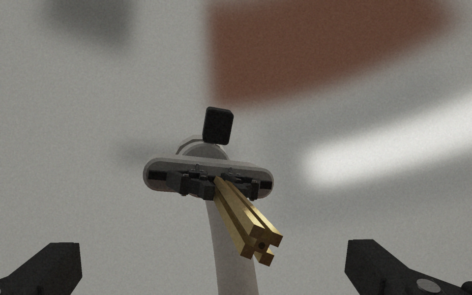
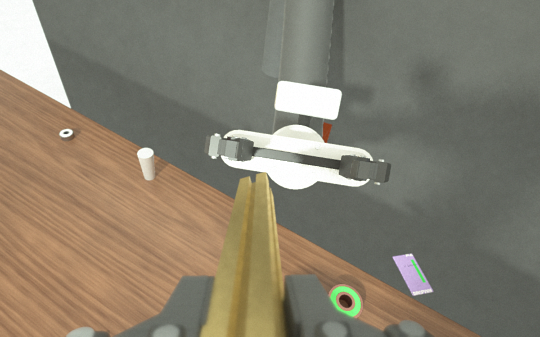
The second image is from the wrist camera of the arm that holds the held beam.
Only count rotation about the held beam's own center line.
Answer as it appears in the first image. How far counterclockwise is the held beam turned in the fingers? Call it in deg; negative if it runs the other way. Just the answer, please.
-18
